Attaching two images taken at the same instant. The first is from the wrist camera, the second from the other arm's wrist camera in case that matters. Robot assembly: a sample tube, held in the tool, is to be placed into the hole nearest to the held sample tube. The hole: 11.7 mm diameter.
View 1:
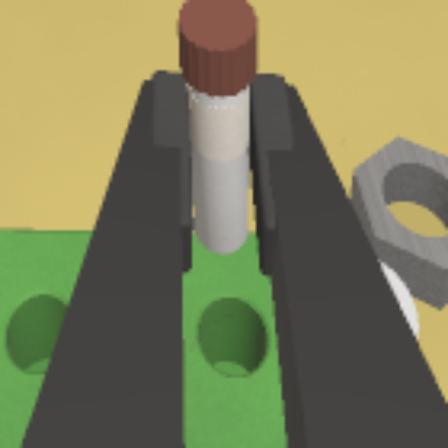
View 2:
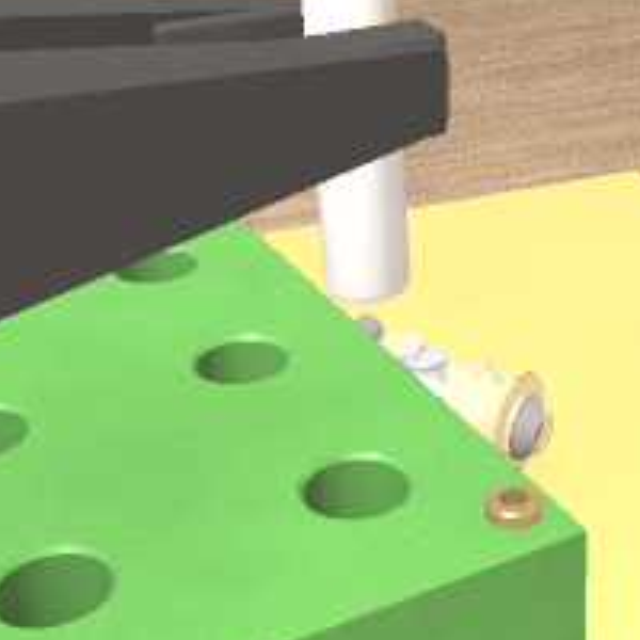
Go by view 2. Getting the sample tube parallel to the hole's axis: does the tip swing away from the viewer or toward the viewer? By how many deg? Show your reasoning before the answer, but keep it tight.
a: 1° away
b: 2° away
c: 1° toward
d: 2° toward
If it were straight, the sample tube would be seen about 64° from end-on
It's seen about 66° from end-on
Its top leans 66 - 64 = 2° away from the viewer, so its tip points toward the viewer
=> b
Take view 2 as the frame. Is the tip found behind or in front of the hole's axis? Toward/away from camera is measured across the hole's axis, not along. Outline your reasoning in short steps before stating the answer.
View 2: tip at (368, 287), hole at (356, 484)
View 1: tip at (221, 228), hole at (232, 332)
Let g be the gap along the axis, d the offset away from view 2's camera, and s the offset to the right in view 2
s ≈ 2.3 mm
In view 2 it looks 20.1 mm out along the axis: 0.83 g + 0.55 d = 20.1
In view 1 it looks -2.9 mm across the axis (right is positive): -0.97 d + 0.26 s = -2.9
Solving: g = 21.8 mm, d = 3.6 mm
=> behind
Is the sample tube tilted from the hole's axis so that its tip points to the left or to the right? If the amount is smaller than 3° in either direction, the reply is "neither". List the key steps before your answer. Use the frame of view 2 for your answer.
Tip at (368, 287)
30 mm back along its center line: (348, 8)
If it were straight, that would be at (355, 10)
The difference has a component of 6.4 px to the left
At about 10.25 px/mm, that's 6.4 / 10.25 = 0.6 mm
Its top leans asin(0.6 / 30) = 1° that way, so its tip points to the right
=> neither
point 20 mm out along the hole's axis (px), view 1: (237, 258)
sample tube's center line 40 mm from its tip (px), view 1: (217, 49)
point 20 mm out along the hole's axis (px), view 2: (347, 319)
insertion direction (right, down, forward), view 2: [0.01, 0.93, 0.36]
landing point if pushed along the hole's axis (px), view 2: (376, 464)
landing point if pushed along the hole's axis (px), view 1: (217, 309)
